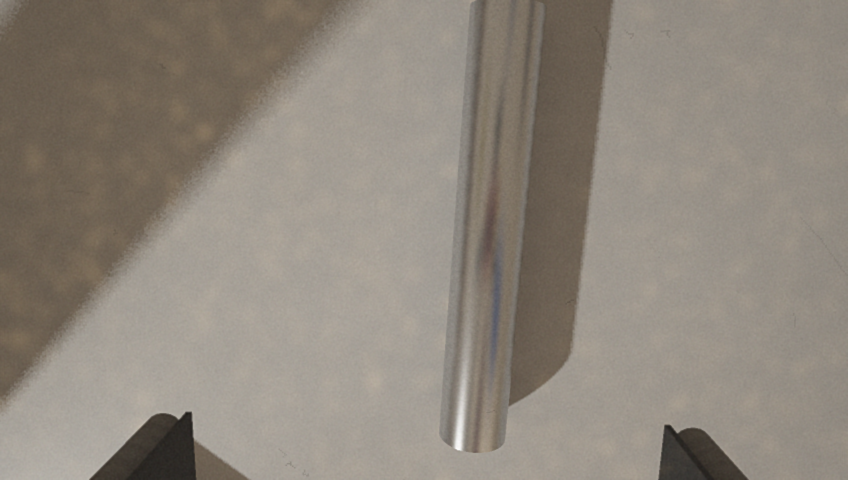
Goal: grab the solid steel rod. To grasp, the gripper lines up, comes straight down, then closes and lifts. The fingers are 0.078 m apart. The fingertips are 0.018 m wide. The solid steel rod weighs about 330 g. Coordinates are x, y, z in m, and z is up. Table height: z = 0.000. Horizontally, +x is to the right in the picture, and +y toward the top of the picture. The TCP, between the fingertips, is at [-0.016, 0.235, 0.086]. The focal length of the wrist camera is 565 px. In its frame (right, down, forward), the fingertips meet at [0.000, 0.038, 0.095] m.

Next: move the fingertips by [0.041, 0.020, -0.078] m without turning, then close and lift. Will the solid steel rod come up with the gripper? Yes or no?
Yes
